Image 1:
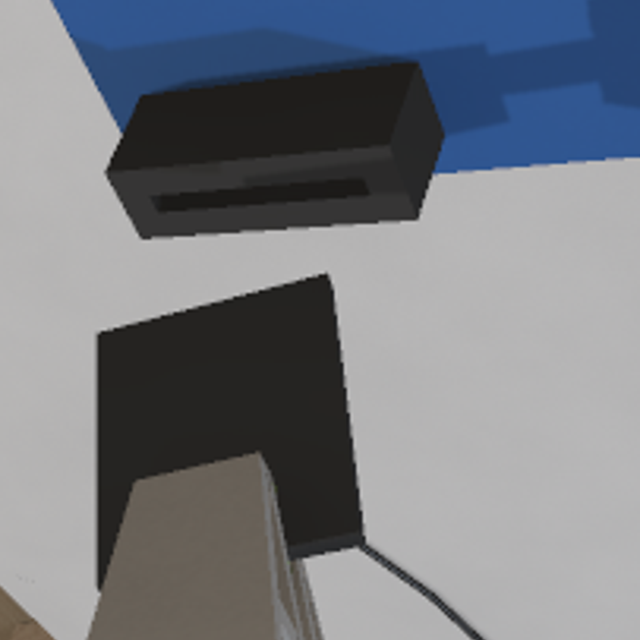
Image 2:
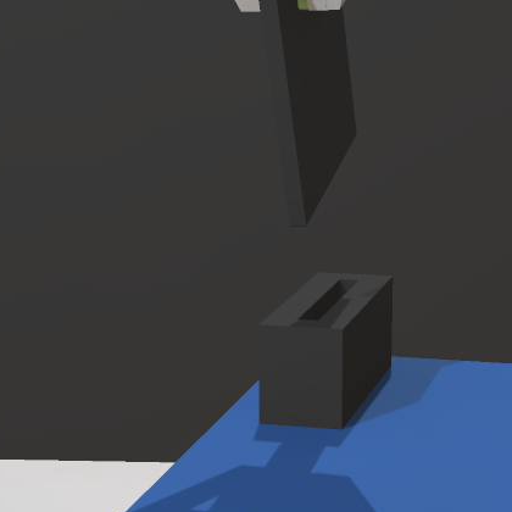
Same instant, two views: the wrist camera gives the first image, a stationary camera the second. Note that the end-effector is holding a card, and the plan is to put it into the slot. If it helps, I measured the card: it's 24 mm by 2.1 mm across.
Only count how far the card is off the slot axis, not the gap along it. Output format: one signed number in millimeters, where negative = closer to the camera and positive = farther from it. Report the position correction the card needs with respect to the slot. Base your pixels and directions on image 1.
-1.0

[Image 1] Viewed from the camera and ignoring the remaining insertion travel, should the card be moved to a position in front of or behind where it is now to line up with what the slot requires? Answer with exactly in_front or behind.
in_front

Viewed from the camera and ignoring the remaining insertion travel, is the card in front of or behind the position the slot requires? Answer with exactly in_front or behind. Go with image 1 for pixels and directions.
behind

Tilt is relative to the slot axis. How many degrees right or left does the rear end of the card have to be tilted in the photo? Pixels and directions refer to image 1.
18° left.

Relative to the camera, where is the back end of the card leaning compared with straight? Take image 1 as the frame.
Toward the camera

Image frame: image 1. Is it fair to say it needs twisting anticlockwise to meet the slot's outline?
Yes

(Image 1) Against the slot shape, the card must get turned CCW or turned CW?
CCW
